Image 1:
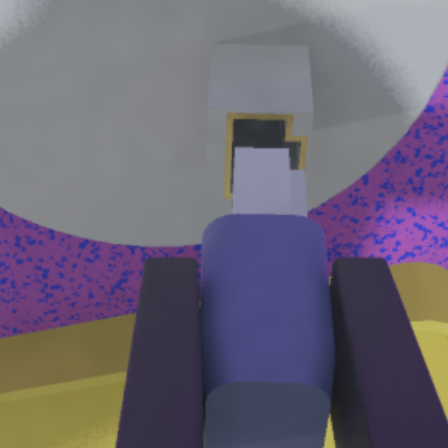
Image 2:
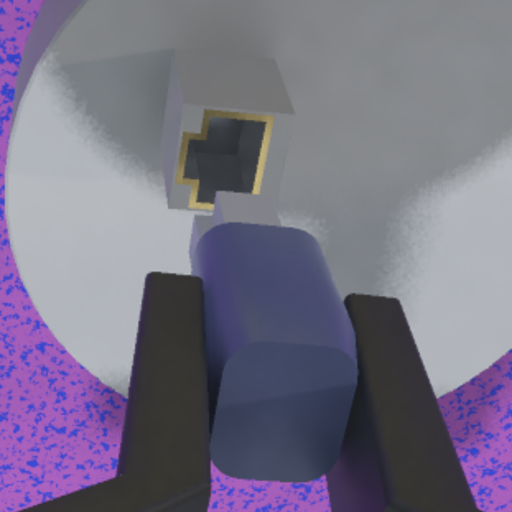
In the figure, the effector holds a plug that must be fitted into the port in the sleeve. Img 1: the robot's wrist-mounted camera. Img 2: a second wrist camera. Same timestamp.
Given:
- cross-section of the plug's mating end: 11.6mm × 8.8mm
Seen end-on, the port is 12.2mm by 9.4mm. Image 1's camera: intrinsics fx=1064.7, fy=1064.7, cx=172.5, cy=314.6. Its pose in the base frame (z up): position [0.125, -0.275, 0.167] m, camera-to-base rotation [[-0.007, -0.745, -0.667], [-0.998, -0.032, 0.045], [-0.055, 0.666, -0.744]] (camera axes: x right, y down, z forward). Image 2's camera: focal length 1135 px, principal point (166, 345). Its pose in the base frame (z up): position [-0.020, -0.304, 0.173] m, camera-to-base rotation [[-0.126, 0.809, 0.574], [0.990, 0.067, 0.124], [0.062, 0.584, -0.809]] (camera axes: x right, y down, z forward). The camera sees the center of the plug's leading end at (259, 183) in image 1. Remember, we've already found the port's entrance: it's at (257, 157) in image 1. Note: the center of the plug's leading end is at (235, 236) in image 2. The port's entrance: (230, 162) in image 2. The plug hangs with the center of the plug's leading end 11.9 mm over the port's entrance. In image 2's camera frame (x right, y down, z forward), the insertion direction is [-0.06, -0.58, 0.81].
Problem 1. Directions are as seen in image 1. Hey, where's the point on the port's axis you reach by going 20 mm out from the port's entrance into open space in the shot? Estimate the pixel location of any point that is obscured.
(258, 247)
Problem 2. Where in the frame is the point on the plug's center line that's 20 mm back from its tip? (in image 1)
(262, 296)
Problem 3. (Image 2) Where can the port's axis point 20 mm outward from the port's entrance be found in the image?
(249, 242)
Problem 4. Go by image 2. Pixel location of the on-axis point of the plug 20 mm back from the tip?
(256, 316)
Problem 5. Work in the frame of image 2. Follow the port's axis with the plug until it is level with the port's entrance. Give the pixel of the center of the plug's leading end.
(225, 190)
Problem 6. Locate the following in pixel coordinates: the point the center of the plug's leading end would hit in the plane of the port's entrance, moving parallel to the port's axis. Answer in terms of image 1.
(258, 132)
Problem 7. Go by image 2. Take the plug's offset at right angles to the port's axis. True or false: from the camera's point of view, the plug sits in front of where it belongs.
False
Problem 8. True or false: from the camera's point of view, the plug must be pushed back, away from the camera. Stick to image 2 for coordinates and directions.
False
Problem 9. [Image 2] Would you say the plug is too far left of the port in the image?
Yes
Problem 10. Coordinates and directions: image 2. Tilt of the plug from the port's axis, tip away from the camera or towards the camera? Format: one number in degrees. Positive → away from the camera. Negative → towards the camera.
5.3
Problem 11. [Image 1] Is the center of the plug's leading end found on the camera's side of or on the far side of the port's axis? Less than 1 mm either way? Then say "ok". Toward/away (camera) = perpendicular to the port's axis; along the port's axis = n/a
Camera's side
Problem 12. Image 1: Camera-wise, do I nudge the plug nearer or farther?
farther
